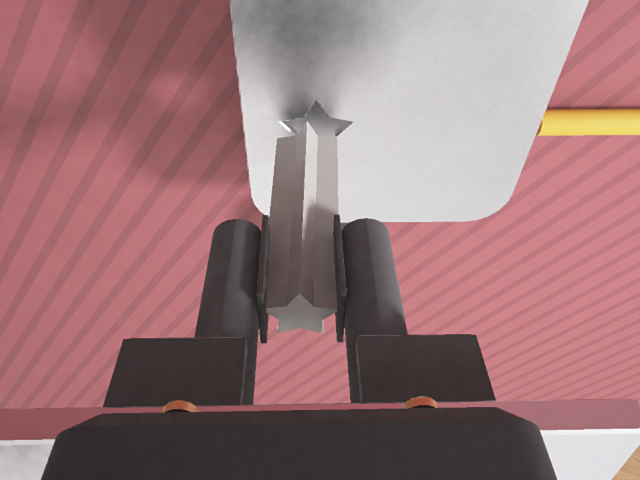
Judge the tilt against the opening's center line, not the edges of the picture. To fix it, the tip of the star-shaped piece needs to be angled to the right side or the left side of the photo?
It needs to be angled to the left side.
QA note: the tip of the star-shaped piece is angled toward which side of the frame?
Right
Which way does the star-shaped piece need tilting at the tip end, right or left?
Left
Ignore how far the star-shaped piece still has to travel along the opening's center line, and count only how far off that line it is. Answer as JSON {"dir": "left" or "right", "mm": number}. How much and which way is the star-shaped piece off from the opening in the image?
{"dir": "left", "mm": 3}
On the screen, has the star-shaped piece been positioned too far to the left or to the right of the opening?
It has been positioned too far to the left.
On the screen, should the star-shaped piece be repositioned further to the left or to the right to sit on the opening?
It should be repositioned further to the right.
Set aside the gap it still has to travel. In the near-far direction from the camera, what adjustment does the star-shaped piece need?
Move it nearer the camera.
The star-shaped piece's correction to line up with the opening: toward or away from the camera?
Toward
